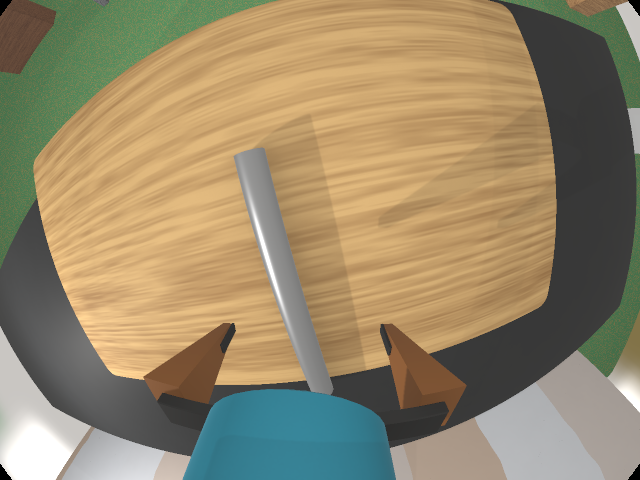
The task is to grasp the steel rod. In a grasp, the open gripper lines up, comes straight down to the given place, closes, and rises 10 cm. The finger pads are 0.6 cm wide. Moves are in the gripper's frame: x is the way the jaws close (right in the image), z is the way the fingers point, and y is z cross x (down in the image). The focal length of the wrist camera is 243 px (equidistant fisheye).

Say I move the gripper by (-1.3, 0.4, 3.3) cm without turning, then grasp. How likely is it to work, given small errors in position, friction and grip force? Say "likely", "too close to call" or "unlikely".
unlikely
